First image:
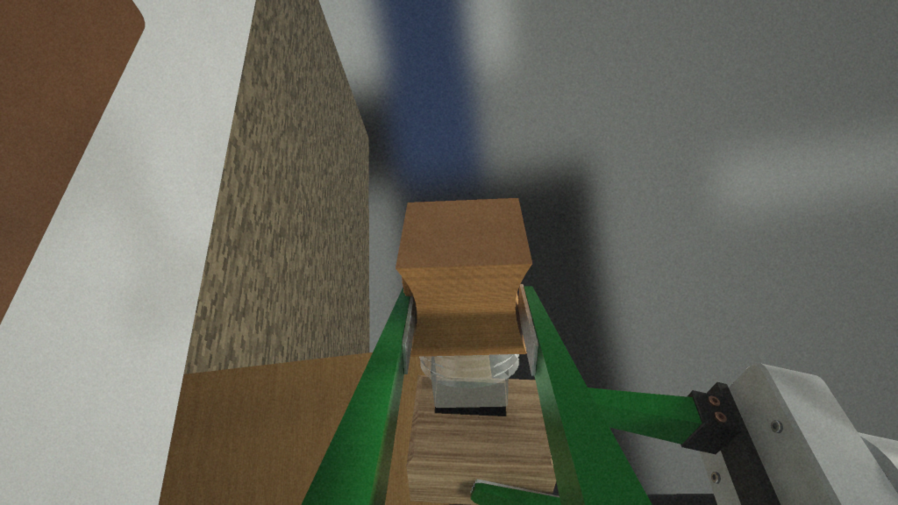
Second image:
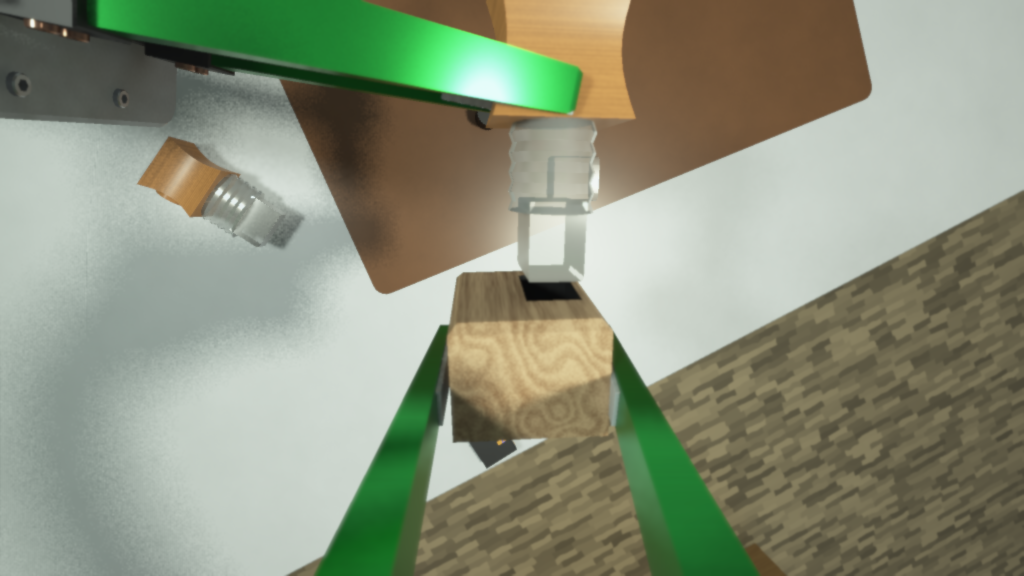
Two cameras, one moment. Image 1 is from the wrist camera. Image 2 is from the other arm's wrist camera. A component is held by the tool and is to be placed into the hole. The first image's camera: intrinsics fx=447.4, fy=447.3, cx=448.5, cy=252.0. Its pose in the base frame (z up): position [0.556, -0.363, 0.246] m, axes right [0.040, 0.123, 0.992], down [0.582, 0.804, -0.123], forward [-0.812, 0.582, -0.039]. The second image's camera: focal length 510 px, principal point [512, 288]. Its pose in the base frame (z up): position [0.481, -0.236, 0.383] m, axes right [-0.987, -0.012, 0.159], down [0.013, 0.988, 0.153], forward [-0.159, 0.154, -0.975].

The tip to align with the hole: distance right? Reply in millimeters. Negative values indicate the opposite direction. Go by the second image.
0.0
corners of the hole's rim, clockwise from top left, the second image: [518, 275], [565, 274], [582, 299], [526, 301]
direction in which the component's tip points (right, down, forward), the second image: [-0.01, 0.98, 0.22]
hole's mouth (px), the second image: [547, 286]
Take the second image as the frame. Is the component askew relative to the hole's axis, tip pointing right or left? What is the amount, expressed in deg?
left, 1 deg
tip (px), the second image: [547, 272]
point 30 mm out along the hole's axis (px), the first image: [473, 347]
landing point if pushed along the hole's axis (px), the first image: [470, 397]
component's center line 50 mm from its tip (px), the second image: [553, 87]
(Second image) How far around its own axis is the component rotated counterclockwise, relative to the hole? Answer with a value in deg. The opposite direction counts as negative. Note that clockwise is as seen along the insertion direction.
2
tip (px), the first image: [470, 391]
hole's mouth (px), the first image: [470, 397]
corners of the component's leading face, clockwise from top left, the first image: [438, 377], [502, 376], [505, 406], [436, 407]
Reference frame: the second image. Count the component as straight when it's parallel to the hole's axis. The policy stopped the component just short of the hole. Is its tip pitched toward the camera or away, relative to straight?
Its tip is pitched toward the camera.
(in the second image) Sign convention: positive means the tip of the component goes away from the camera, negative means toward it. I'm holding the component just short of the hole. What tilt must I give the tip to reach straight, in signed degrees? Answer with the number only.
4
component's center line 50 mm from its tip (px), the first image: [466, 294]
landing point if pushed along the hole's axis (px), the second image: [547, 286]
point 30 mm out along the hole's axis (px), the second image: [548, 180]
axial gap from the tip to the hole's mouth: 4.1 mm
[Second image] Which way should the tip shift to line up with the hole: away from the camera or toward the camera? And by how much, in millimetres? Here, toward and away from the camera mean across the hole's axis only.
0.0 mm
